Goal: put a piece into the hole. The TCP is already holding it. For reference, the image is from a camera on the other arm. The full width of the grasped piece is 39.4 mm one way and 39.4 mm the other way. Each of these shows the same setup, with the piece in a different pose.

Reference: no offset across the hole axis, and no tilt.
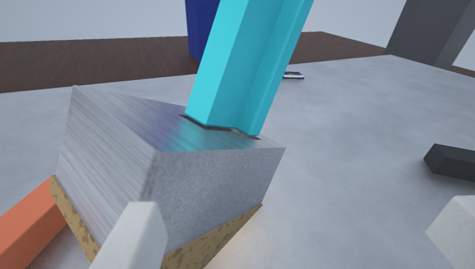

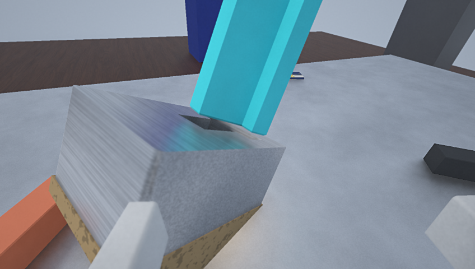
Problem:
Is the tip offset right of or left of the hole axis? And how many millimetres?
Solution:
Right, 2.6 mm
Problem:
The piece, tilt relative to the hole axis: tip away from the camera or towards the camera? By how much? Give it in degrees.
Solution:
0°
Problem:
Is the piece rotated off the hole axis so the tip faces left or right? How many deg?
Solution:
0°
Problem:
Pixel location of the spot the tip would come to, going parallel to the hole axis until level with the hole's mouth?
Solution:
(220, 125)
